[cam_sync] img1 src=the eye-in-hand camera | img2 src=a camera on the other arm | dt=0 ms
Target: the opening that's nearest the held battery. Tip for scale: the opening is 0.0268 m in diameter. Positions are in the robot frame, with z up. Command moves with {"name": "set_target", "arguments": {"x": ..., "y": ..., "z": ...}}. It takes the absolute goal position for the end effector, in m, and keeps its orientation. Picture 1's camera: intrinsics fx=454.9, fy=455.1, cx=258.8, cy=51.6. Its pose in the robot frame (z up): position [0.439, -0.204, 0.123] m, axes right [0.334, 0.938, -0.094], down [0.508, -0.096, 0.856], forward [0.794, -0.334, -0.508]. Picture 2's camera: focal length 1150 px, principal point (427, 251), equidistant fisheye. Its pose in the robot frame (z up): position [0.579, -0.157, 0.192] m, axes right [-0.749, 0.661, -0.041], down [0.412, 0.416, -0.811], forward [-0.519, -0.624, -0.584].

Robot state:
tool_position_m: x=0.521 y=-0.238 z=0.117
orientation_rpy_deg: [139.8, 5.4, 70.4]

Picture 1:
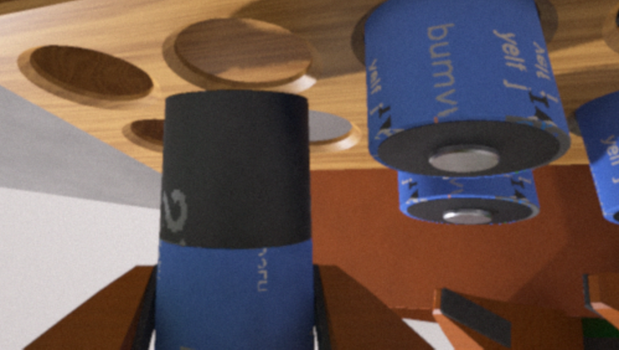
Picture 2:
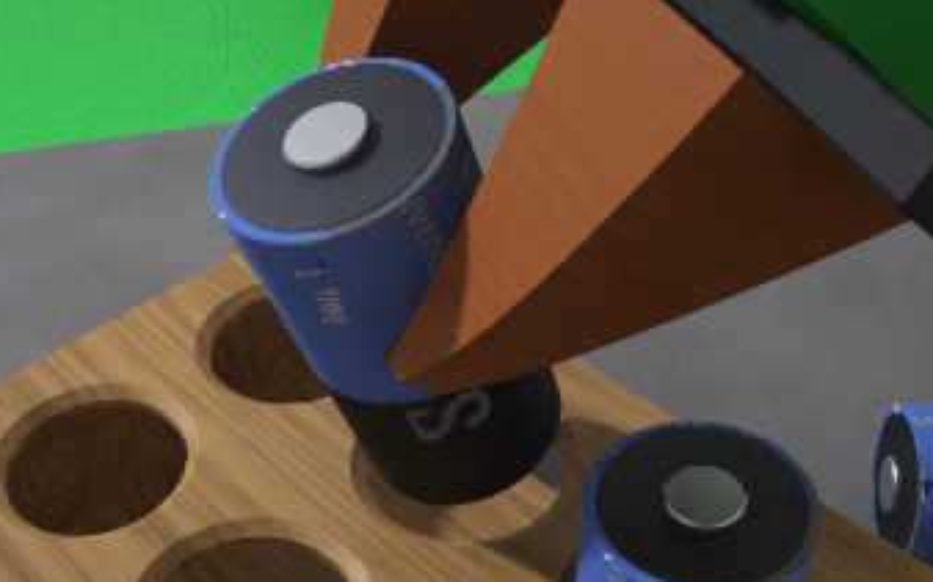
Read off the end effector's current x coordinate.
0.521

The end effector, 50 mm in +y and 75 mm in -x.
{"name": "set_target", "arguments": {"x": 0.446, "y": -0.188, "z": 0.117}}

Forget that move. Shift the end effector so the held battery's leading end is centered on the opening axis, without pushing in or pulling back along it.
{"name": "set_target", "arguments": {"x": 0.521, "y": -0.238, "z": 0.117}}
